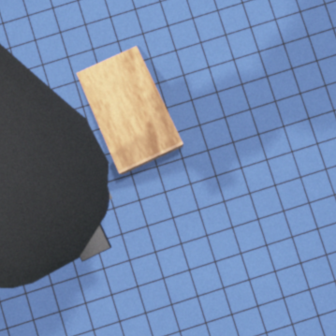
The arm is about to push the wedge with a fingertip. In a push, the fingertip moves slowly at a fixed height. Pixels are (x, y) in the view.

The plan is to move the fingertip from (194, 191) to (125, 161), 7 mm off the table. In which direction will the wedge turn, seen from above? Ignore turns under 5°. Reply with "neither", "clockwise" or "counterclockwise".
clockwise
